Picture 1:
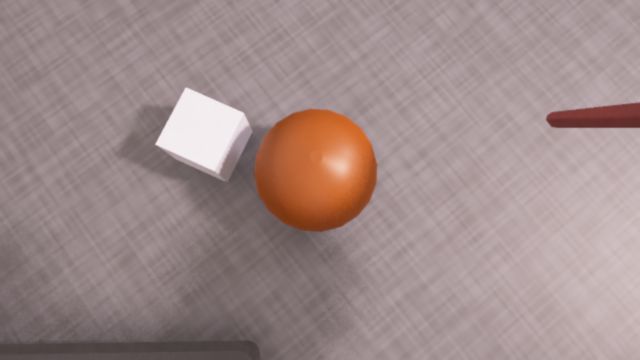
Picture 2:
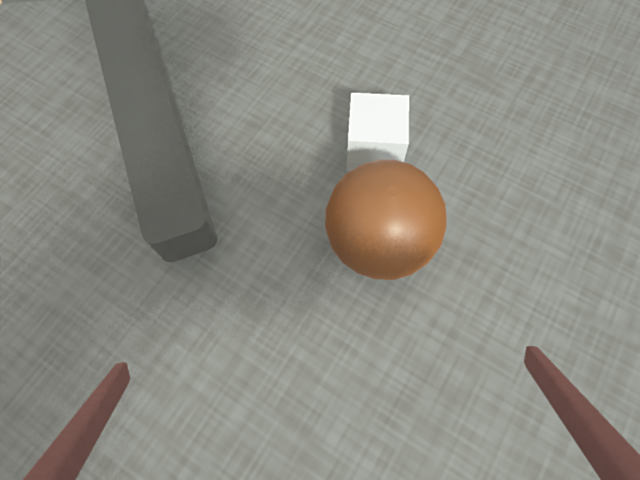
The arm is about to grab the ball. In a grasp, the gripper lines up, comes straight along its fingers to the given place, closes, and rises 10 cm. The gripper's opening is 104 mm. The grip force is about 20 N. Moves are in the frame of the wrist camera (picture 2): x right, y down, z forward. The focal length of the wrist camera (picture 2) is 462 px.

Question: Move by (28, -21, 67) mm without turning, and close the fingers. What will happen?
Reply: It slips out as the fingers close.

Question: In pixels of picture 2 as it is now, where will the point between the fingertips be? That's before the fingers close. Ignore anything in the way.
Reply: (392, 268)
